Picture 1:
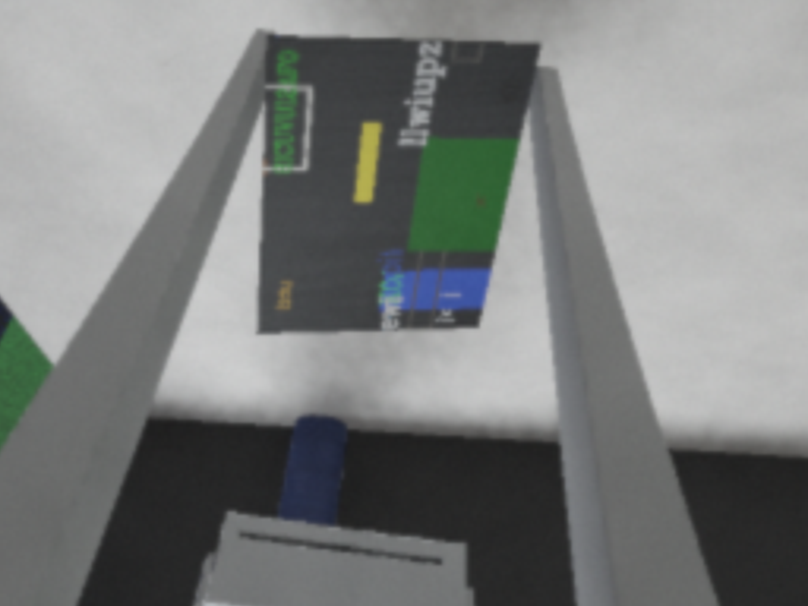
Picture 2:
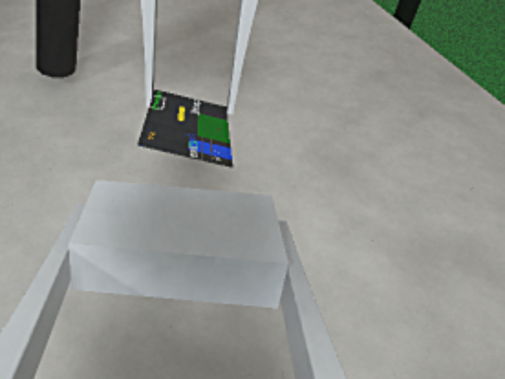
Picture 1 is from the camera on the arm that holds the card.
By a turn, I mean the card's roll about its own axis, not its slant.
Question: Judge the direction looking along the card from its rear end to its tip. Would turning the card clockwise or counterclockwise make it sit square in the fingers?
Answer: Clockwise

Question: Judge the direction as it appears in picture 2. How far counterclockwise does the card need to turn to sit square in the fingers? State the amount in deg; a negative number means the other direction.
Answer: 10
